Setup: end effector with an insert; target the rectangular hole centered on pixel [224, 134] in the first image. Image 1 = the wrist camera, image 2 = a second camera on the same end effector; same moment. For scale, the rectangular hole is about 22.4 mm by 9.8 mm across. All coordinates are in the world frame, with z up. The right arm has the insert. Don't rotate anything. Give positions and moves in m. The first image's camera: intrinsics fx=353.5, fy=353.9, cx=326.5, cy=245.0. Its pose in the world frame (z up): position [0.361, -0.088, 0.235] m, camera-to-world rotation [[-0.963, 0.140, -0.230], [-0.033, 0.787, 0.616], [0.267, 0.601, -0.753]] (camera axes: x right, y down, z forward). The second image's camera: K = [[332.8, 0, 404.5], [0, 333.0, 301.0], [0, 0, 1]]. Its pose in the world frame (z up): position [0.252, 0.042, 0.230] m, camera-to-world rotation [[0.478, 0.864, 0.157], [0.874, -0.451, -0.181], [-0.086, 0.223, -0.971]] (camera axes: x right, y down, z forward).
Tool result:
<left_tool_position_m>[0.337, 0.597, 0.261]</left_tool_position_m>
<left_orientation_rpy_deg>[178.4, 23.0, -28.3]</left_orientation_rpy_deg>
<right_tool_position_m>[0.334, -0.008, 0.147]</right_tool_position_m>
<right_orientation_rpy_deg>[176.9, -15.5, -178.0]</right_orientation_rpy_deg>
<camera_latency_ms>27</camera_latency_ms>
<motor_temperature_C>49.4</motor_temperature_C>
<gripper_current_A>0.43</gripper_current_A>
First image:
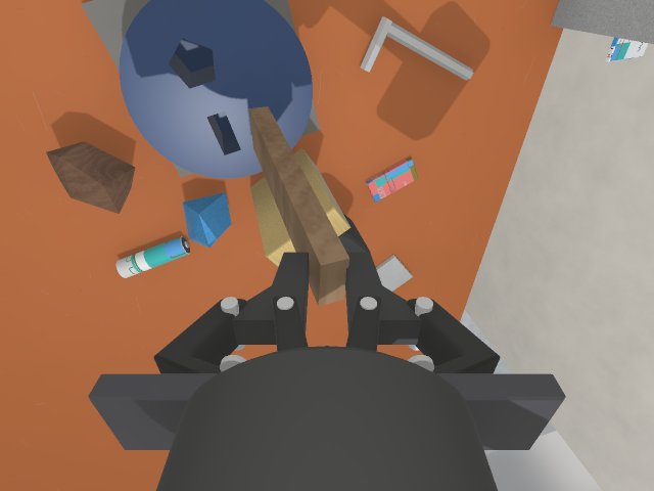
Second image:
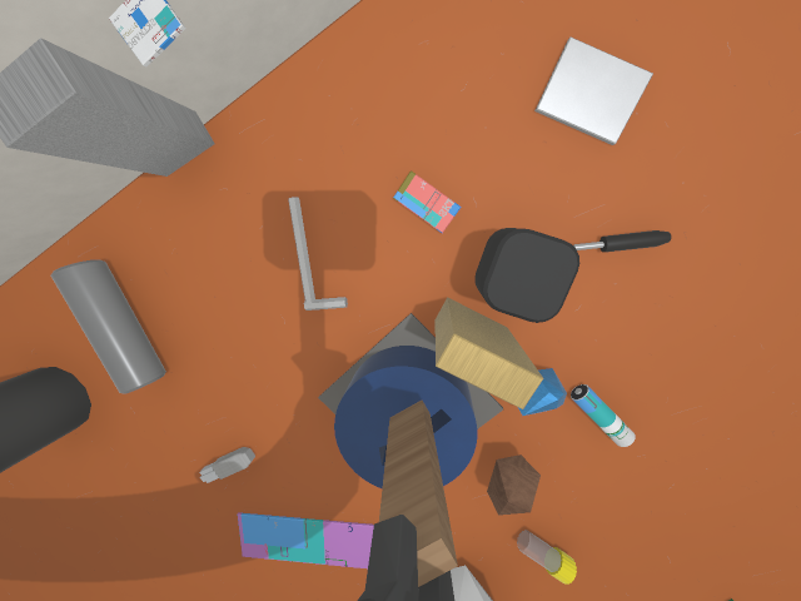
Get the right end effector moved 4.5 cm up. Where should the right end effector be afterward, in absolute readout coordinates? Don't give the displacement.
[0.334, -0.008, 0.192]

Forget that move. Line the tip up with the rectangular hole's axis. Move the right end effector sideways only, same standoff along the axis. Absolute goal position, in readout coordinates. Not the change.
[0.352, -0.002, 0.147]
